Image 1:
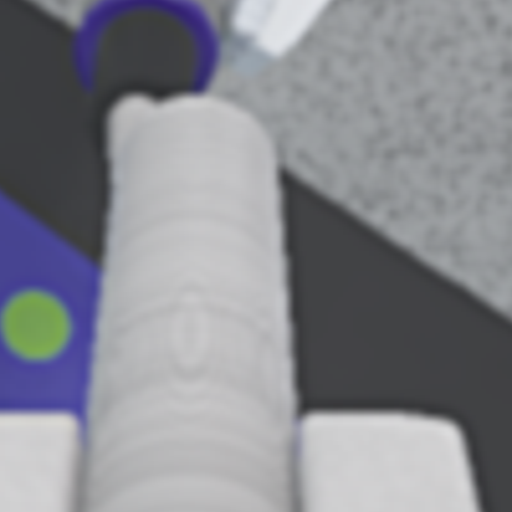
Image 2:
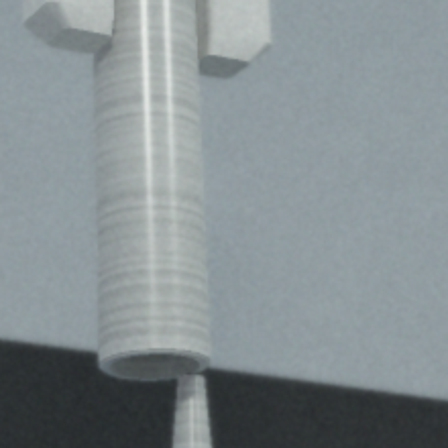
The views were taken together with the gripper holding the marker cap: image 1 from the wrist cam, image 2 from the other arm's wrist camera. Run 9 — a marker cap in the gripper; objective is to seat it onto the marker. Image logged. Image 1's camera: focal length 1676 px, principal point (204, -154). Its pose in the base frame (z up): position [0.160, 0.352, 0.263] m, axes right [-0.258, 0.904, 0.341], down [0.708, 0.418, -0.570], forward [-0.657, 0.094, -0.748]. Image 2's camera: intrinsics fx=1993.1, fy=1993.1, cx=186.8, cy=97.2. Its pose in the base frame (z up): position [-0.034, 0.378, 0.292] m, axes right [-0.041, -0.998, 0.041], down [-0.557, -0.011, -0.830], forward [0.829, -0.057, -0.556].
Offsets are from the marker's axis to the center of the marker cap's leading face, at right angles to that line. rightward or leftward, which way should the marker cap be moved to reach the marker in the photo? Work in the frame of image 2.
rightward
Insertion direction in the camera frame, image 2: [0.01, 0.93, -0.36]
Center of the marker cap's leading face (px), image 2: (154, 366)
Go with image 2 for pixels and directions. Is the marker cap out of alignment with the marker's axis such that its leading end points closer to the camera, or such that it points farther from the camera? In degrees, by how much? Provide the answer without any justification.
1.7° closer
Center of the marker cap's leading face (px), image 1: (196, 168)
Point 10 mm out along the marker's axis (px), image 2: (190, 273)
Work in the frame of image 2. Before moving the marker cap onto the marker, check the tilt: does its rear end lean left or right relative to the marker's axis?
Left
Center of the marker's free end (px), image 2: (191, 377)
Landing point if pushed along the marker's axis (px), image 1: (196, 165)
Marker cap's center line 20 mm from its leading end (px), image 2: (148, 162)
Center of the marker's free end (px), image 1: (130, 179)
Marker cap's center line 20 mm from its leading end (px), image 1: (192, 344)
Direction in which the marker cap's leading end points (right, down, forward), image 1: [0.01, -0.29, 0.96]
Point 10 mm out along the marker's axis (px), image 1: (120, 253)
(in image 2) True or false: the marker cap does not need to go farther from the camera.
False
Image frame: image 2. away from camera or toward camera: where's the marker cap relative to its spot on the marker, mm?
toward camera, 2.9 mm
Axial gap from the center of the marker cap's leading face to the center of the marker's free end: 0.3 mm
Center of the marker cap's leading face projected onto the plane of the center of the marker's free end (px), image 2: (154, 370)
